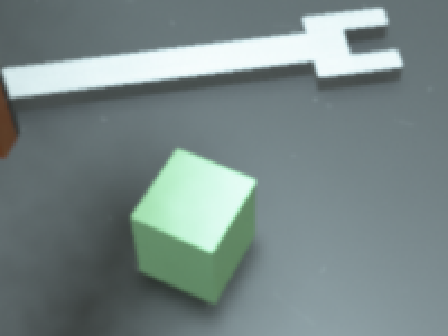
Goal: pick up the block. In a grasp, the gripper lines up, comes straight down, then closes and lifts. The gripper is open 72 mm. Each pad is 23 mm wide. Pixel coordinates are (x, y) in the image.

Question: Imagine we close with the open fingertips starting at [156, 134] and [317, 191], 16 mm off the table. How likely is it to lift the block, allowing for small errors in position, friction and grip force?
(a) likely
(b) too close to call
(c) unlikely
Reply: c
